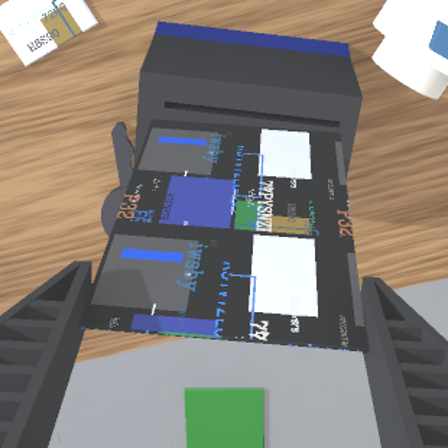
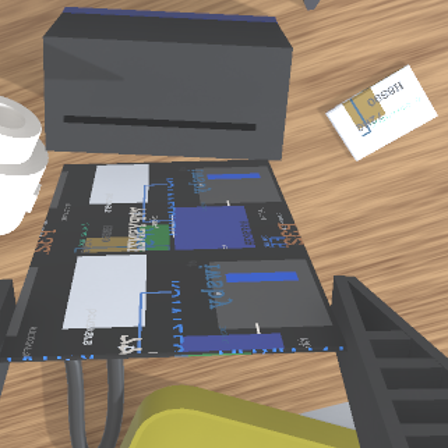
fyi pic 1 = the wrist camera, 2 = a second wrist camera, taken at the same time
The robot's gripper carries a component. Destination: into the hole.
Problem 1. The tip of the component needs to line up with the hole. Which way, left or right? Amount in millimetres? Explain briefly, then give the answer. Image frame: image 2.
Tip at (166, 163), hole at (159, 123)
Gap along the axis ≈ 19.0 mm
Pushed straight in, it lands at (167, 138)
Its miss has a component of 8.6 px right
Scale that way ≈ 3.47 px/mm
Offset = 8.6 / 3.47 = 2.5 mm
Answer: Left, 2.5 mm
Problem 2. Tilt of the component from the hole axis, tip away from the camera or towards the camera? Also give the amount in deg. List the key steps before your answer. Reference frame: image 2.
Tip at (166, 163)
50 mm back along its center line: (169, 249)
If it were straight, that would be at (161, 256)
The difference has a component of 7.8 px towards the camera
At about 4.37 px/mm, that's 7.8 / 4.37 = 1.8 mm
Its rear end leans asin(1.8 / 50) = 2° that way, so its tip points away from the camera
Answer: Away, 2°
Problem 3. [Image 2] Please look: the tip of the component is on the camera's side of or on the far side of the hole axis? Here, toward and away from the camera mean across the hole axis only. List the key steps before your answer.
Image 2: tip at (166, 163), hole at (159, 123)
Image 1: tip at (245, 126), hole at (252, 114)
Let g be the gap along the axis, d the offset away from image 2's camera, and s the offset to the right in image 2
s ≈ 2.5 mm
In image 2 it looks 10.5 mm out along the axis: 0.33 g + 0.94 d - 0.02 s = 10.5
In image 1 it looks 3.5 mm out along the axis: 0.42 g - 0.9 d - 0.11 s = 3.5
Solving: g = 18.9 mm, d = 4.6 mm
Answer: Far side
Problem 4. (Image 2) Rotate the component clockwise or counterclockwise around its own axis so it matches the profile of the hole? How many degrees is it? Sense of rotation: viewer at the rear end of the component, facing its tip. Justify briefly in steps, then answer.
Across its tip, its midline runs from (69, 165) to (262, 160)
Matched to the hole, that would run from (69, 160) to (262, 166)
So it's rolled about 3° counterclockwise
Answer: Clockwise, 3°
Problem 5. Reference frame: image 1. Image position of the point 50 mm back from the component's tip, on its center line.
(234, 227)
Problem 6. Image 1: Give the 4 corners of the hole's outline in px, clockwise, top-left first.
(165, 101), (340, 121), (338, 127), (164, 107)
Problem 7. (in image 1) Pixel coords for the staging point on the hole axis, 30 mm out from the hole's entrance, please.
(251, 159)
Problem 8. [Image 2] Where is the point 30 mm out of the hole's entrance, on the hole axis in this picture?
(156, 162)
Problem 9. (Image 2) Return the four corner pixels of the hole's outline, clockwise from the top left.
(63, 115), (255, 123), (254, 131), (63, 122)
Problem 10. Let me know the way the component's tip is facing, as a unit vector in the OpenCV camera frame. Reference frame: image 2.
[-0.04, -0.33, 0.94]
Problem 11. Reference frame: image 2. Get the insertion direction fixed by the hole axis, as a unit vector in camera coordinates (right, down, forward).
[-0.01, -0.37, 0.93]
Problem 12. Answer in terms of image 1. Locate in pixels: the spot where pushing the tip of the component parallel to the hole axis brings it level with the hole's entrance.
(246, 100)
